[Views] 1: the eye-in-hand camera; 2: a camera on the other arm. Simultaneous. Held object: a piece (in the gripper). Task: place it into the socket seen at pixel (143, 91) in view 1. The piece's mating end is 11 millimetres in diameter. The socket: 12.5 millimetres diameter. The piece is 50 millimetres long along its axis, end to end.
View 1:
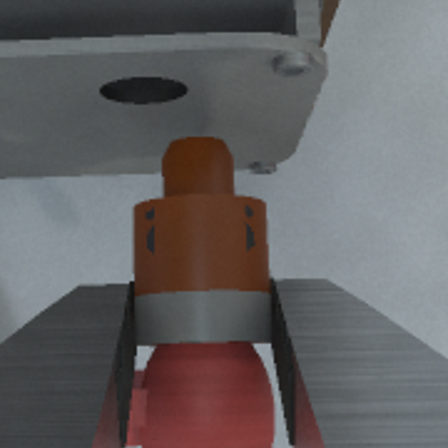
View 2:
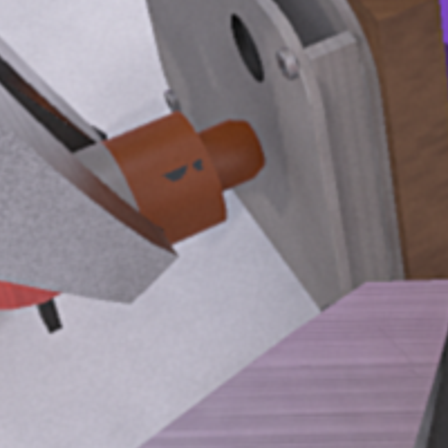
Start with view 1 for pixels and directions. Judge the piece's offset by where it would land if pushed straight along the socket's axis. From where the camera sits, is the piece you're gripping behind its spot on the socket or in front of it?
Behind
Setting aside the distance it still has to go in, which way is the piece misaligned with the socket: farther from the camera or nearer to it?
Farther
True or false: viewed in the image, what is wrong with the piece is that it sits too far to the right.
True
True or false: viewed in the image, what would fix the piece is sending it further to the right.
False
